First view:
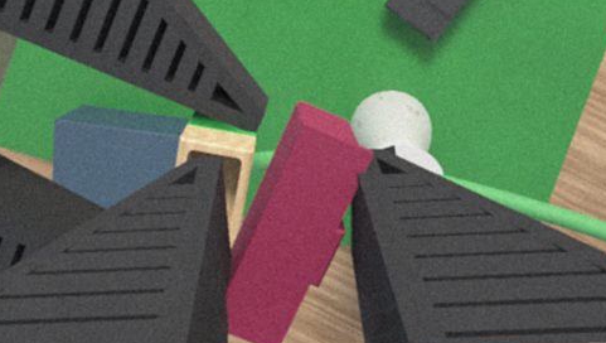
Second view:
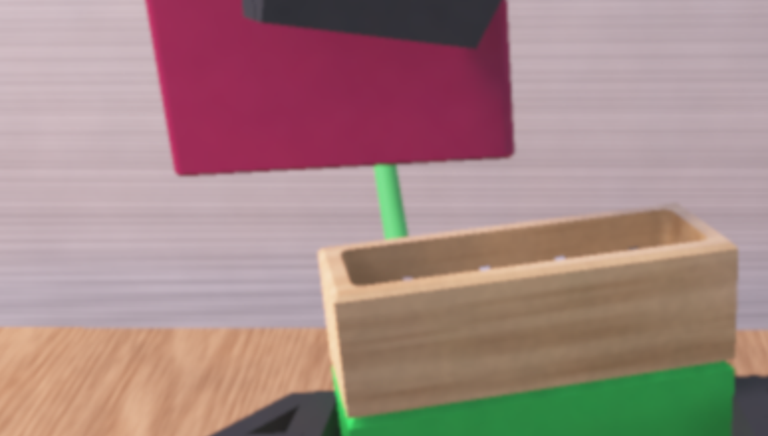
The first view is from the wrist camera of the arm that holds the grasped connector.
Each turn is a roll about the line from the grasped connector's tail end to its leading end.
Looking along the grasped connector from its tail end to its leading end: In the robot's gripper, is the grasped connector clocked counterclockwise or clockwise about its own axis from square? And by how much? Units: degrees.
27° clockwise
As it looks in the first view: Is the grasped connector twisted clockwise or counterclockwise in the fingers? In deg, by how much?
27° clockwise
